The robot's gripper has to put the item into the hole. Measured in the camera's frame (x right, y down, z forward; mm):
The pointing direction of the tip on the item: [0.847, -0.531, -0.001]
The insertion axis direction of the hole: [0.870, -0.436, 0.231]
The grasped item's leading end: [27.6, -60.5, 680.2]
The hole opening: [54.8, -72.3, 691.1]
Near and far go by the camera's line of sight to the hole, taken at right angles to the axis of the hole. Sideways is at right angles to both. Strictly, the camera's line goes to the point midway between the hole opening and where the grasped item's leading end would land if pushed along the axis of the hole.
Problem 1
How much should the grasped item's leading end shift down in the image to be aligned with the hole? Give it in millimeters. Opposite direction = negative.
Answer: +1.9

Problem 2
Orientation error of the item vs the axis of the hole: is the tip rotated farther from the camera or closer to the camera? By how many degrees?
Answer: 13° closer

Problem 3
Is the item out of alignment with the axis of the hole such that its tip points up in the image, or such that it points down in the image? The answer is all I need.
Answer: Up

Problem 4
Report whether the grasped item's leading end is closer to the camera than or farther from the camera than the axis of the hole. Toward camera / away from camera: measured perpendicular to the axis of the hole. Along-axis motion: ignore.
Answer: Closer
